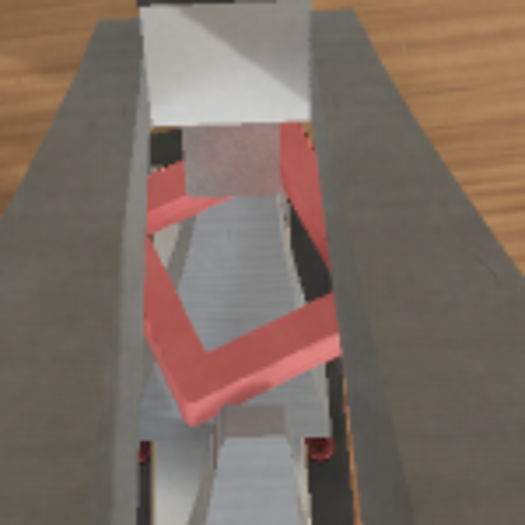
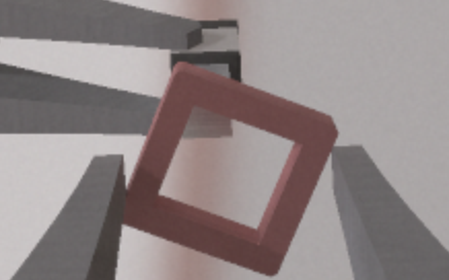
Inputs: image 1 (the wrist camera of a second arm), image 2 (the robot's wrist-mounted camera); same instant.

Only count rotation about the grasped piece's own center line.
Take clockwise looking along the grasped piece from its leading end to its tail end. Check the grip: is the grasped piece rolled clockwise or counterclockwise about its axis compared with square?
Counterclockwise
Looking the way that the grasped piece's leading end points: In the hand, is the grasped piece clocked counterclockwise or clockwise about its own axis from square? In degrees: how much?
24° clockwise
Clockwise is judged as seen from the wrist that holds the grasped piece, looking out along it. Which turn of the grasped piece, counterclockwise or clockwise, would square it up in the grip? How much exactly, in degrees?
24° counterclockwise
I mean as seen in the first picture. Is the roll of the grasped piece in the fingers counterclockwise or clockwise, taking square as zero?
Counterclockwise
